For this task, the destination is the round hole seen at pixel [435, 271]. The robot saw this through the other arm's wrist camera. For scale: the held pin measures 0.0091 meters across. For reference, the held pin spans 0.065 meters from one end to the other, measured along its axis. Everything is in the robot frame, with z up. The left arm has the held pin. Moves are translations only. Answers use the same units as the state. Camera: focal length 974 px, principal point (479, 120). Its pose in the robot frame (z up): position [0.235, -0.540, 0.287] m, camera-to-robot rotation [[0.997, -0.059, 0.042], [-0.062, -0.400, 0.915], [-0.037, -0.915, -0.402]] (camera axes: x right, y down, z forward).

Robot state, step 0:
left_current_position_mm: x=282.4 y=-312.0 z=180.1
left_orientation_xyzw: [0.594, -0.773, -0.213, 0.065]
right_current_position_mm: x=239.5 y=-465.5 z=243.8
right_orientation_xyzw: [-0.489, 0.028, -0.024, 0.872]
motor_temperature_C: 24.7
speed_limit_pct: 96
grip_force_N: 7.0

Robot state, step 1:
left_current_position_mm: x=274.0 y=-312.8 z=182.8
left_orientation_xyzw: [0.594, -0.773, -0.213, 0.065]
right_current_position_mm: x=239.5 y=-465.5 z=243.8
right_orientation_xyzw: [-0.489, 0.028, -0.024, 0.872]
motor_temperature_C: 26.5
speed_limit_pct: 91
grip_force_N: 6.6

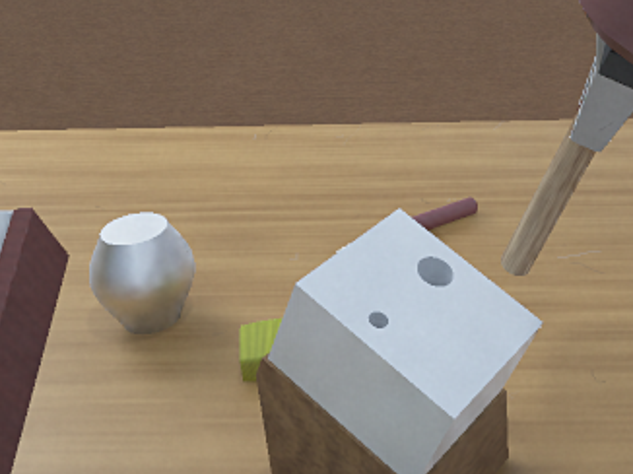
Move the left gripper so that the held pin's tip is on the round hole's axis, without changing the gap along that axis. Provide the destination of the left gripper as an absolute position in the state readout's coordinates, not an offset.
x=251.5 y=-322.4 z=189.2

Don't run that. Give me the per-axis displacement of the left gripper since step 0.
x=-8.4 y=-0.8 z=2.7

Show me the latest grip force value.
6.6 N

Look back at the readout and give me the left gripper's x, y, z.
x=274.0 y=-312.8 z=182.8

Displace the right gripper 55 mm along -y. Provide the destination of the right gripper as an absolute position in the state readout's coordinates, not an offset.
x=239.5 y=-520.5 z=243.8
